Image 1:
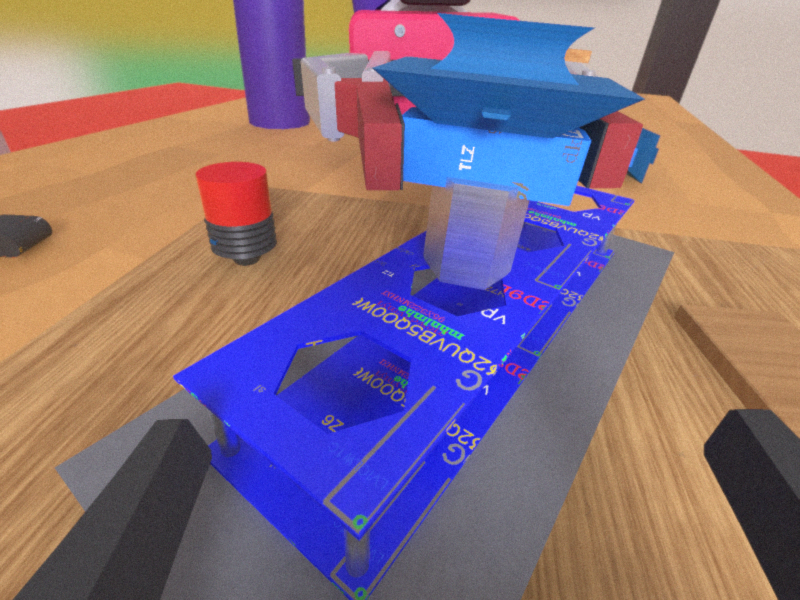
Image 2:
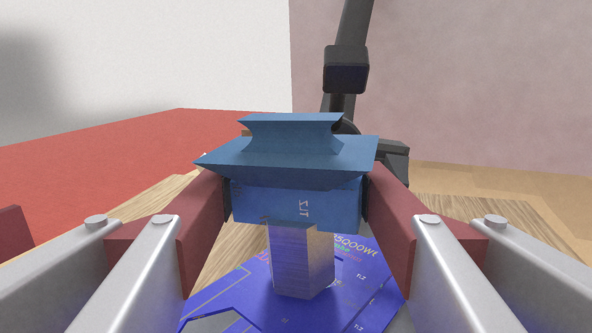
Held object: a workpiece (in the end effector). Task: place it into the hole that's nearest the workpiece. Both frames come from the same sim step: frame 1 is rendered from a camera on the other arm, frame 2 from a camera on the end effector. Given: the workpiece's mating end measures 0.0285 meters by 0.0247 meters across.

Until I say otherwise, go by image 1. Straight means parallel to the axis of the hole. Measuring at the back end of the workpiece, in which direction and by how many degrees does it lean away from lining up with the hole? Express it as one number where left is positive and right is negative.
-1.7°

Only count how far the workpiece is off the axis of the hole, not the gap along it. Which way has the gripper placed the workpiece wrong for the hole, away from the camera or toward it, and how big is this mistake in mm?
Away from the camera, 9.0 mm.

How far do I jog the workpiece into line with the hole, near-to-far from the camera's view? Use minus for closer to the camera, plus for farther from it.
-9.0 mm

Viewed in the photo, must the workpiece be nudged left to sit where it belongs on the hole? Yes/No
Yes

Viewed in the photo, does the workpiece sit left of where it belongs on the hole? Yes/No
No

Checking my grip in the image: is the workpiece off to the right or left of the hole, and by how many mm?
Right, 1.5 mm
